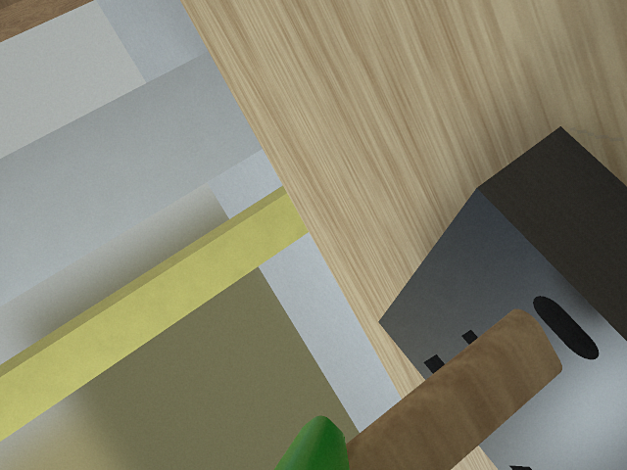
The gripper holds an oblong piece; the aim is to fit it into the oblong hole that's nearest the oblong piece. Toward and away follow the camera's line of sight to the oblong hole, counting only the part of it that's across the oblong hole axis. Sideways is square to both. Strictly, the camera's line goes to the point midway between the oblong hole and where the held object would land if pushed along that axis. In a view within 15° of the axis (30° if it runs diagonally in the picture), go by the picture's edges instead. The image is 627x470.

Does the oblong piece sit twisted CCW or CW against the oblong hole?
It sits twisted 25° CW.
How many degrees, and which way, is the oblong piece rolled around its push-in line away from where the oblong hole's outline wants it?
25° clockwise.
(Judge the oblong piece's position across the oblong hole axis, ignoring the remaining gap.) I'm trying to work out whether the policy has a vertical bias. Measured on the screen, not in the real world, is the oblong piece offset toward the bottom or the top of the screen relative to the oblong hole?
Top
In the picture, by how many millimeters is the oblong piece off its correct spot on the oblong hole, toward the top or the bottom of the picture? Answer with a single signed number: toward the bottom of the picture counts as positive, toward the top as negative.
-1.7 mm
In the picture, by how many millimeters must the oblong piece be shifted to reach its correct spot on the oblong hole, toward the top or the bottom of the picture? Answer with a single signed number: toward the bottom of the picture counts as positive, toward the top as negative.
+1.7 mm
